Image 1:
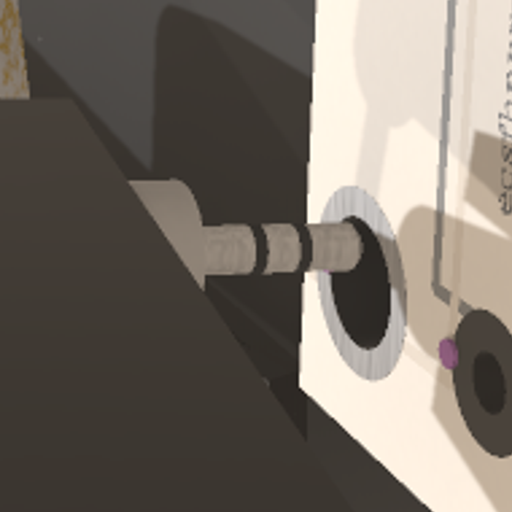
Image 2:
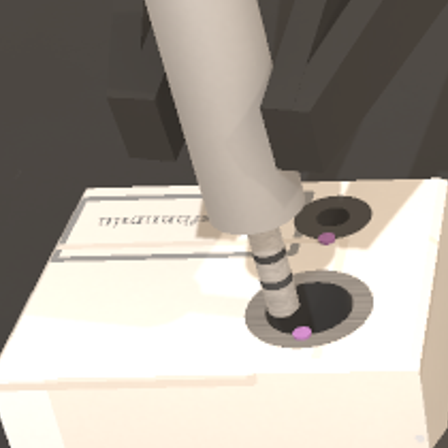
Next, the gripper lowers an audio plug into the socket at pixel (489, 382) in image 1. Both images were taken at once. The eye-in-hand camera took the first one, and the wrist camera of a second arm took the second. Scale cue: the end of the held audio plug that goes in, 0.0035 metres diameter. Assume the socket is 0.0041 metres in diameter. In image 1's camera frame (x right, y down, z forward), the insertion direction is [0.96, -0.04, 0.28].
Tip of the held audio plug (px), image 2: [284, 310]
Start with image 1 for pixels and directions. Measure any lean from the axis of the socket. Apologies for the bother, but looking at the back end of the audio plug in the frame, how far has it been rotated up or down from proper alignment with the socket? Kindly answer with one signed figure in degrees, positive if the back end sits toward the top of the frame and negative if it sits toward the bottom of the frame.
+3°
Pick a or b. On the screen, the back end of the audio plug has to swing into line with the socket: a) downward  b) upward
a
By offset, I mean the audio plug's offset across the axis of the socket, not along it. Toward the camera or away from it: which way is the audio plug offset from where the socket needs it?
Away
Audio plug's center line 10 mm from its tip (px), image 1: [229, 249]
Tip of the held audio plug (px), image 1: [354, 245]
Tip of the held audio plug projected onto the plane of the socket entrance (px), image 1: [357, 245]
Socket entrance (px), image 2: [333, 217]
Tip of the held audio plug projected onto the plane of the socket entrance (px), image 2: [285, 312]
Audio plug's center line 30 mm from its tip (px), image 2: [221, 74]
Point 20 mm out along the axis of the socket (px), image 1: [205, 417]
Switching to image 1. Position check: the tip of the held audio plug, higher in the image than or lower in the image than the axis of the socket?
Higher
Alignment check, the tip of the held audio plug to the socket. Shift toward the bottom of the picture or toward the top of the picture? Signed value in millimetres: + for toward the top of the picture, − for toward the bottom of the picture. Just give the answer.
-10.2
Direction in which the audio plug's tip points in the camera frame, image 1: [0.96, 0.02, 0.27]
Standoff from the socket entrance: 0.2 mm
